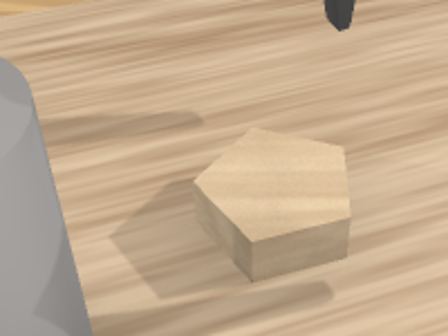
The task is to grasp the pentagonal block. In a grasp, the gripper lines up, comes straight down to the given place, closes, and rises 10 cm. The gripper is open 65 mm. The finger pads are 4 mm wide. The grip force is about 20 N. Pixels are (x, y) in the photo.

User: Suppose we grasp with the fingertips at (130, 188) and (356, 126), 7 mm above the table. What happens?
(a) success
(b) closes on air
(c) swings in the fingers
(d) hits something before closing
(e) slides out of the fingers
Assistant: e
